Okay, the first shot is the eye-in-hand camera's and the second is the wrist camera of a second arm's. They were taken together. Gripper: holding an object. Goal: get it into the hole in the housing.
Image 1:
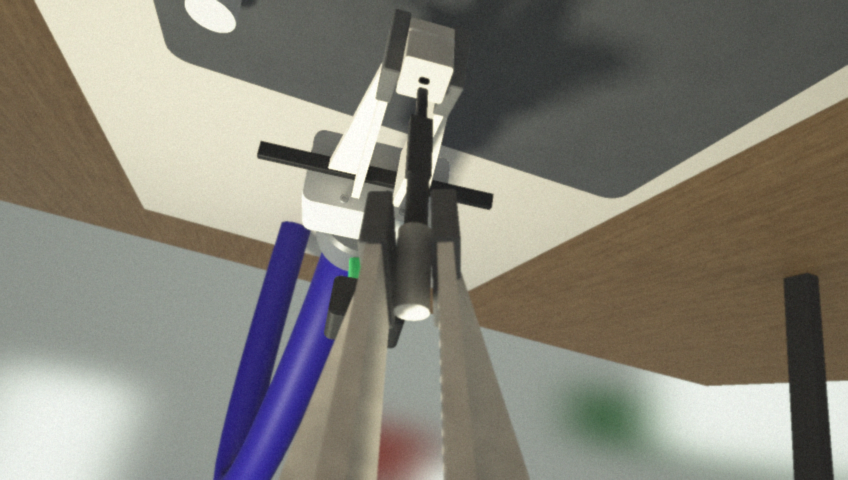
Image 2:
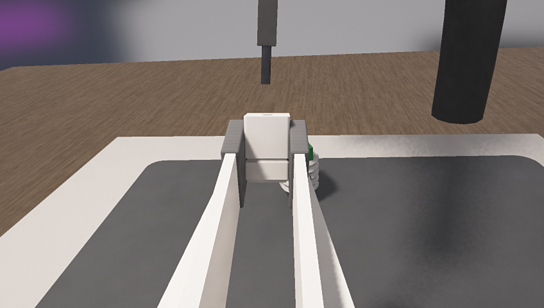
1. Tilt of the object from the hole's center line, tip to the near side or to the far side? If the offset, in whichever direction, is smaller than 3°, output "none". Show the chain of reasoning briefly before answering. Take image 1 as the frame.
If it were straight, the object would be seen about 37° from end-on
It's seen about 38° from end-on
Its rear end leans 38 - 37 = 1° to the far side, so its tip points to the near side
So: none
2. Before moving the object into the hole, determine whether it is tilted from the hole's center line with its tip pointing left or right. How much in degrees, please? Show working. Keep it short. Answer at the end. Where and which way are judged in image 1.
Tip at [422, 90]
50 mm back along its center line: [416, 216]
If it were straight, that would be at [410, 213]
The difference has a component of 6.3 px right
At about 3.91 px/mm, that's 6.3 / 3.91 = 1.6 mm
Its rear end leans asin(1.6 / 50) = 2° that way, so its tip points left
So: Left, 2°
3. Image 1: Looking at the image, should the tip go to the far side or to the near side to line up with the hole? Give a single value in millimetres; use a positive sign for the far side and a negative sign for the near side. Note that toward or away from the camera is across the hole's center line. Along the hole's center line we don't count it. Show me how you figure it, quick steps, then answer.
Image 1: tip at [422, 90], hole at [424, 80]
Image 2: tip at [265, 84], hole at [267, 114]
Let g be the gap along the axis, d the offset away from image 1's camera, and s the offset to the right in image 1
s ≈ -0.2 mm
In image 1 it looks 2.9 mm out along the axis: 0.59 g + 0.81 d = 2.9
In image 2 it looks 11.3 mm out along the axis: 1.0 g - 0.08 d + 0.01 s = 11.3
Solving: g = 11.0 mm, d = -4.4 mm
So: 4.4
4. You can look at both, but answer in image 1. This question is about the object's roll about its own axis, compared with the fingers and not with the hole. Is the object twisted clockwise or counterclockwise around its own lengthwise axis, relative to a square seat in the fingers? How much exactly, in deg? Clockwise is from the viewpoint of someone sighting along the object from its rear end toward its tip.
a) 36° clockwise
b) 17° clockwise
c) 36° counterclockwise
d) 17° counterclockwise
b
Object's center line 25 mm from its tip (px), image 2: [267, 12]
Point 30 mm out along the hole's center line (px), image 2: [267, 28]
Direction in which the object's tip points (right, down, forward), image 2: [-0.04, 0.98, 0.21]
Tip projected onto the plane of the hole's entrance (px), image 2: [265, 113]
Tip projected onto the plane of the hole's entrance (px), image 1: [424, 69]
